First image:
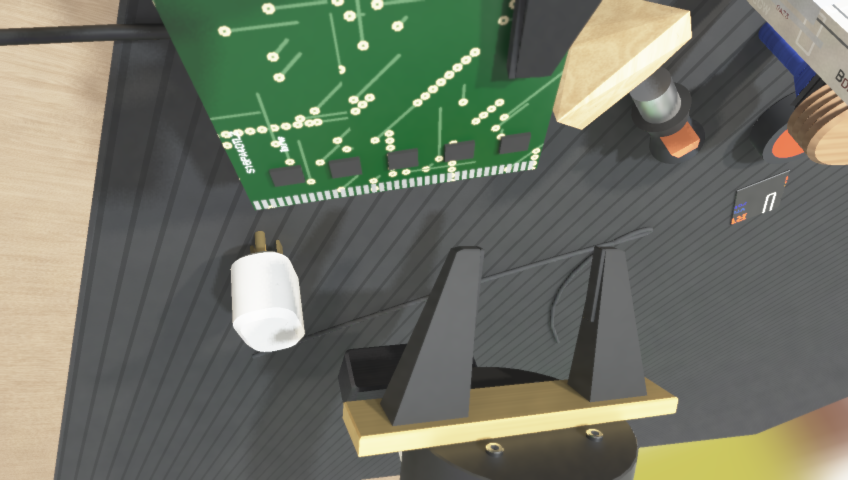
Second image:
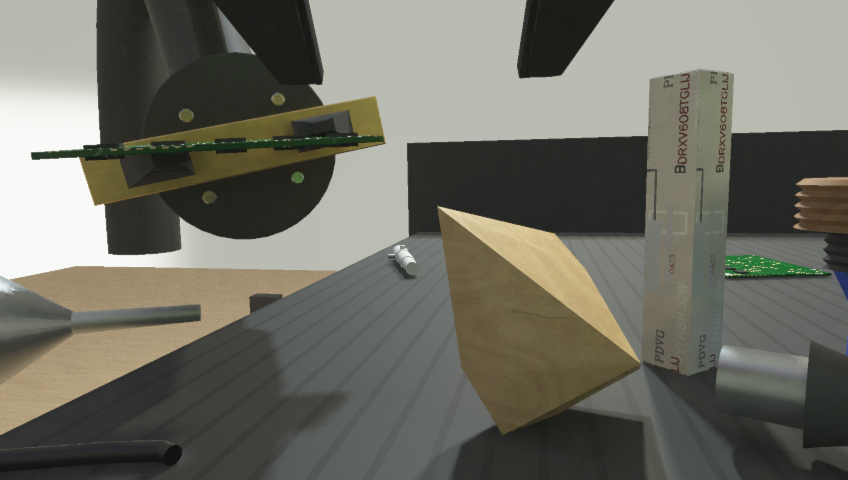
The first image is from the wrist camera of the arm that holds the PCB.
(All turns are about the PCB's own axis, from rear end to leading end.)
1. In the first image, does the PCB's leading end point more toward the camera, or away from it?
away
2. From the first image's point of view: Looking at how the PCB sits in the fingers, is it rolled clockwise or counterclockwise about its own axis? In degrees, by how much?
counterclockwise, 9°
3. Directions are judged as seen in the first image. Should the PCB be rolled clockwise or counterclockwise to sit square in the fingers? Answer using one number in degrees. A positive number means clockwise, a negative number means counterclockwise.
9
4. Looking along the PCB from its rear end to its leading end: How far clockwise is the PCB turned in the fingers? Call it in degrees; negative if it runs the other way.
-9
